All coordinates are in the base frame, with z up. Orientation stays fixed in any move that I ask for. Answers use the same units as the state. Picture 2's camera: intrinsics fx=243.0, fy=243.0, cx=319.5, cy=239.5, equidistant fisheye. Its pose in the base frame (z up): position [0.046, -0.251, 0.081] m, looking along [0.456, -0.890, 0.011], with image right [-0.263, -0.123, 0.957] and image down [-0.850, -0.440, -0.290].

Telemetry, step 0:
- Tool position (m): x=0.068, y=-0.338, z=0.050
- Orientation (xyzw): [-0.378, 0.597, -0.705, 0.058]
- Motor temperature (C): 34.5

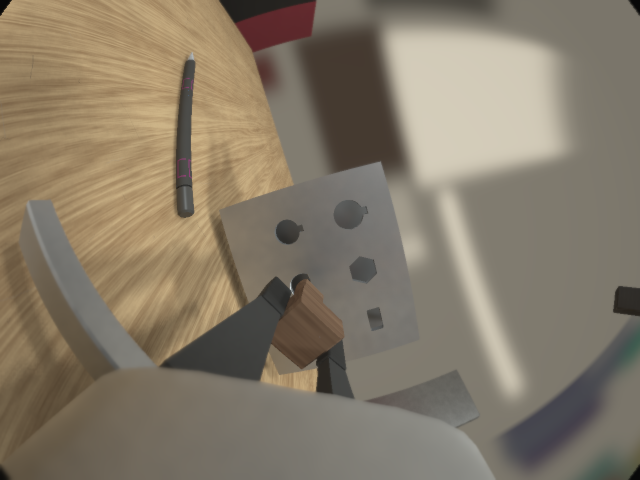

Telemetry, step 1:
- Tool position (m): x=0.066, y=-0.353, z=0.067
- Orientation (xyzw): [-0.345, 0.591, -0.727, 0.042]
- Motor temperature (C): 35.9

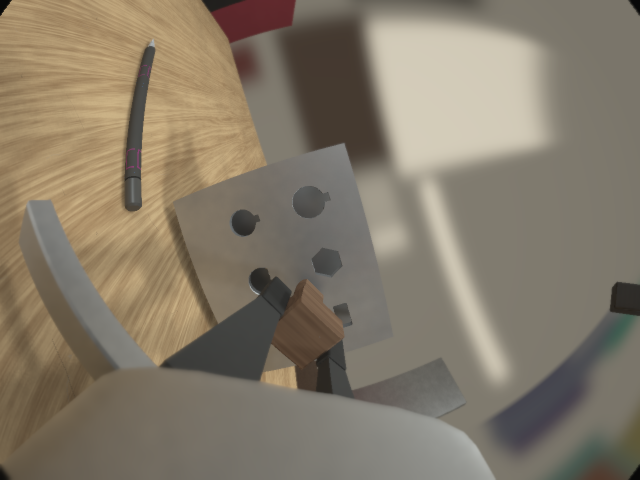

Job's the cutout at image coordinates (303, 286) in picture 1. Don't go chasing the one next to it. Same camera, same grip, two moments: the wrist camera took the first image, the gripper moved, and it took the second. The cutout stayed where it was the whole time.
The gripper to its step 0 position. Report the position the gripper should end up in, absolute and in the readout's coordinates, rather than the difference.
x=0.068, y=-0.338, z=0.050
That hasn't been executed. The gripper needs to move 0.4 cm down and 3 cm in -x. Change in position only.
x=-0.030, y=0.000, z=-0.004
